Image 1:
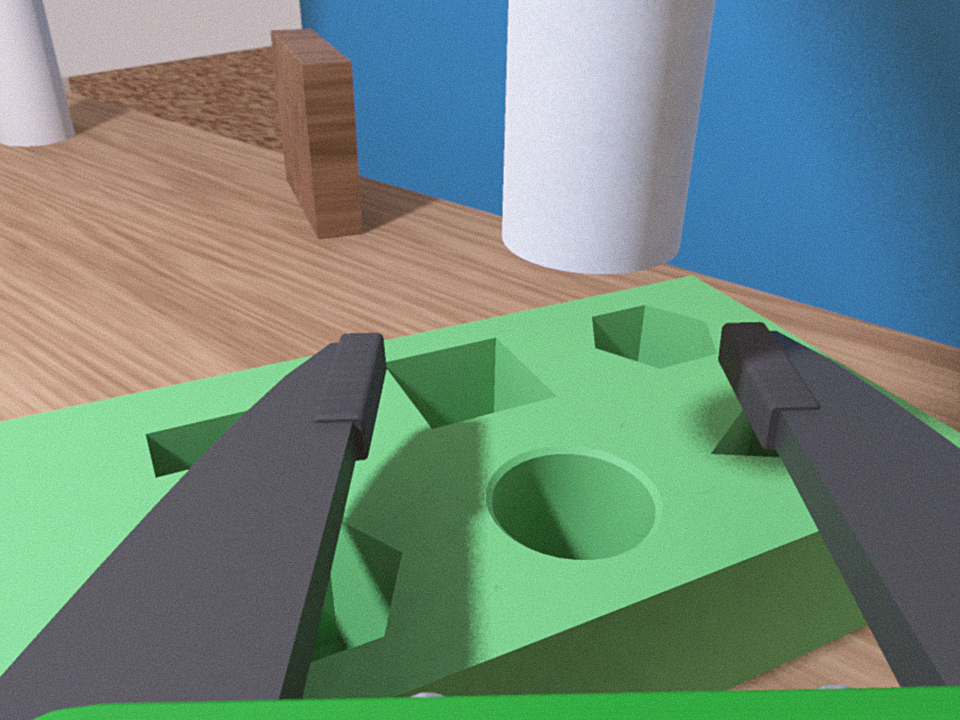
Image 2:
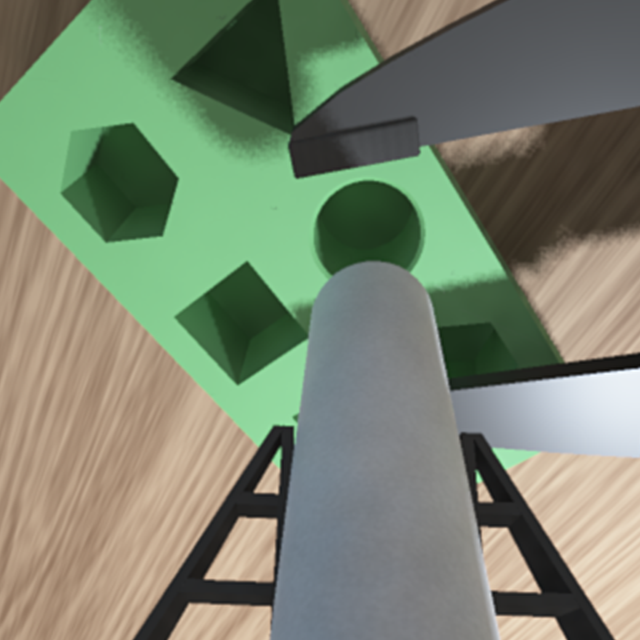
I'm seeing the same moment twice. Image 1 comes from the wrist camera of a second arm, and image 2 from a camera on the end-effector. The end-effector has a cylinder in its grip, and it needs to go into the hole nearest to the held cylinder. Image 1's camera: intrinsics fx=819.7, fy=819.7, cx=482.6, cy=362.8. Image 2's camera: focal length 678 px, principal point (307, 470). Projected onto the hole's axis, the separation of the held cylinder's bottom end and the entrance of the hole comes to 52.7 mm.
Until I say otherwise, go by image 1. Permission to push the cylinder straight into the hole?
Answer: Yes. It's lined up and straight, so guide it straight in.

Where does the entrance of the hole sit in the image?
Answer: (573, 497)

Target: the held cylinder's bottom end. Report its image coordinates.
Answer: (590, 238)

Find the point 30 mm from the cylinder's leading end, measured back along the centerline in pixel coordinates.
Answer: (607, 35)

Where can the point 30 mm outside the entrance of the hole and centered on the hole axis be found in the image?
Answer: (585, 361)

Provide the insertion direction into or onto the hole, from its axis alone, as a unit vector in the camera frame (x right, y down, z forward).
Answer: [-0.01, 0.86, 0.50]

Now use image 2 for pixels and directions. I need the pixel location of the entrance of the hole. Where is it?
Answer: (366, 237)

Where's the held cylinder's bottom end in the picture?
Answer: (371, 320)

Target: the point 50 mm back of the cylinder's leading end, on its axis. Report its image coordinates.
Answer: (376, 449)

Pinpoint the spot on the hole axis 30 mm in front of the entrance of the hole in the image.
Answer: (367, 278)

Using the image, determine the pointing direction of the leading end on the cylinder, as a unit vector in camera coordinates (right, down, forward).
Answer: [0.06, -0.61, 0.79]

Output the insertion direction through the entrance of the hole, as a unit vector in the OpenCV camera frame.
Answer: [0.06, -0.61, 0.79]

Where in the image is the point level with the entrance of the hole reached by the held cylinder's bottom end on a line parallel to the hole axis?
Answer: (368, 241)

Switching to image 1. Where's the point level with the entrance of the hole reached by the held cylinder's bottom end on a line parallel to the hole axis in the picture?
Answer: (567, 499)

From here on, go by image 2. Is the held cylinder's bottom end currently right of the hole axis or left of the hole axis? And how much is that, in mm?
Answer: right, 0.6 mm

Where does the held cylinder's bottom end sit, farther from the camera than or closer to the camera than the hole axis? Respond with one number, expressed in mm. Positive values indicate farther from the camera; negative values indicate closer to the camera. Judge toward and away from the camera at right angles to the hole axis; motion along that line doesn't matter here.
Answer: +1.1

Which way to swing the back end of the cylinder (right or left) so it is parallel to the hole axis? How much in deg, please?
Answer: 0 degrees
